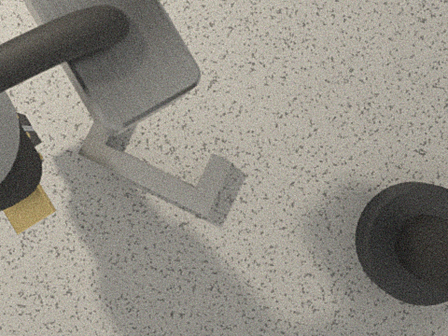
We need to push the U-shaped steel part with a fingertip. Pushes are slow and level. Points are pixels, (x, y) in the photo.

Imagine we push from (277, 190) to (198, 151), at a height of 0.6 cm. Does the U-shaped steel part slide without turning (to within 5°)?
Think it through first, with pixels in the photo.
In the photo, it goes mostly left.
The center of mass is at (151, 165).
The push's line passes above the center of mass.
Pushing left, above the center of mass, turns it counterclockwise.
Answer: No
